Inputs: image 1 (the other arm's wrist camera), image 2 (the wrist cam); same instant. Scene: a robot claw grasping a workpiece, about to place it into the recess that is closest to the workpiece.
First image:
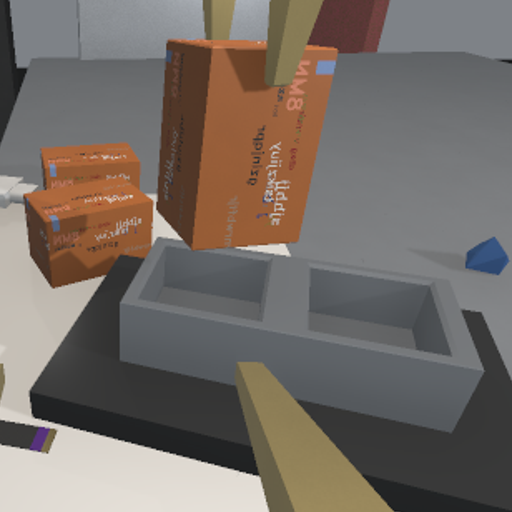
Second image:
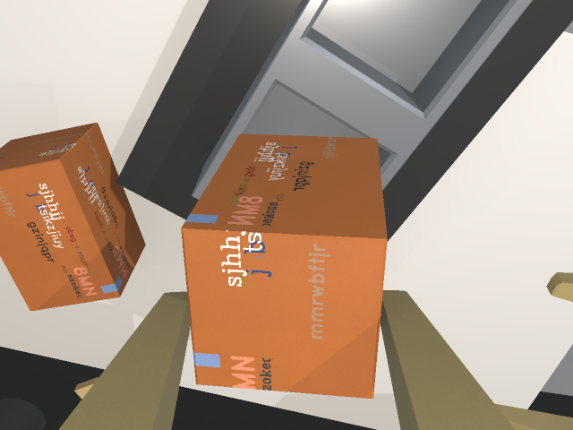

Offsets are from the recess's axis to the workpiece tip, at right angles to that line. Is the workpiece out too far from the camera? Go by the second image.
No

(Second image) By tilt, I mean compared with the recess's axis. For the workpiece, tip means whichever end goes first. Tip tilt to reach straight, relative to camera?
3° toward the camera.

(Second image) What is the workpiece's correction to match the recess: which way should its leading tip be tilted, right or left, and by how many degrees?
Left, 5 degrees

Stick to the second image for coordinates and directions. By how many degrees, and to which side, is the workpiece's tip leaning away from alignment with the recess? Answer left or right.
5 degrees, right

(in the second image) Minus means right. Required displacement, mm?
4 mm

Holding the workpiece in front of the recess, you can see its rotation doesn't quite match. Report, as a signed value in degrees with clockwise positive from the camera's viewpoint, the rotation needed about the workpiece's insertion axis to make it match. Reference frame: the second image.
+32 degrees

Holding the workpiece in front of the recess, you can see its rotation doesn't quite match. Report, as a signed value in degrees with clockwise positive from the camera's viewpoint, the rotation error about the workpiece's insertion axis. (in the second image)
-32 degrees
